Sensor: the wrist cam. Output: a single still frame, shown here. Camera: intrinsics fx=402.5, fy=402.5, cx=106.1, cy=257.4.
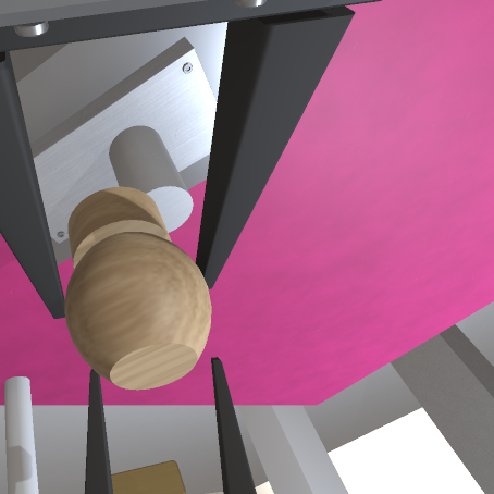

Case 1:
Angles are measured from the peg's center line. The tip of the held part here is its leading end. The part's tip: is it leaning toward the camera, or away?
away
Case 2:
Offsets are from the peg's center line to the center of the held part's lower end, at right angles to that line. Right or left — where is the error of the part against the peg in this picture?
Left
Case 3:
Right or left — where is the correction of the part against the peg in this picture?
Right
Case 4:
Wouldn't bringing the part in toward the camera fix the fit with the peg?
No
